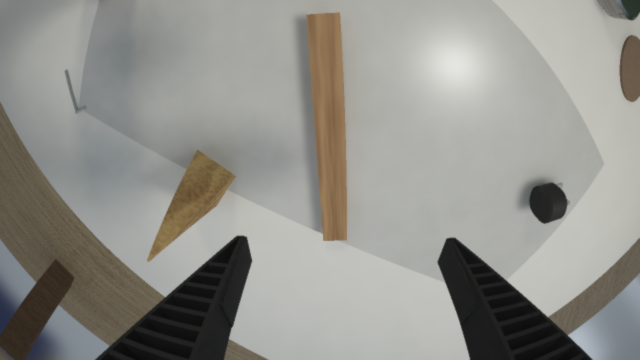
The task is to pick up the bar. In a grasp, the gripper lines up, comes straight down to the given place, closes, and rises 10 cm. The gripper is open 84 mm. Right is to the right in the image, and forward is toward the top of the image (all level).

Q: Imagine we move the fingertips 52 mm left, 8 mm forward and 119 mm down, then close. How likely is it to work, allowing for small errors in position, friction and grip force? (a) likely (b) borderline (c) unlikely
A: c

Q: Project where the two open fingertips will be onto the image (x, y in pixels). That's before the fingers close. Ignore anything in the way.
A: (226, 137) and (326, 136)

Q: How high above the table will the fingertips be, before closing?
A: 4 mm

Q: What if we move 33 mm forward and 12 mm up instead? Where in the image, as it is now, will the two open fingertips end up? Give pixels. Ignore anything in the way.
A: (225, 199) and (476, 203)

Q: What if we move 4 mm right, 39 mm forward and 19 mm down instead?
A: (258, 145) and (455, 151)

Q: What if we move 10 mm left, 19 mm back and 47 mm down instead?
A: (257, 217) and (393, 220)

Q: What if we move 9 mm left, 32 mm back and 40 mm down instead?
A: (260, 241) and (394, 244)

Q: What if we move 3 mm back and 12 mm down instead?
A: (257, 236) and (431, 238)

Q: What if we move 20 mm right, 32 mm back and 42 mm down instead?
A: (305, 240) and (434, 239)

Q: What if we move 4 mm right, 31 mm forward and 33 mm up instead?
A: (214, 252) and (511, 249)

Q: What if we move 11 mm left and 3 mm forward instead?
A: (225, 241) and (421, 246)
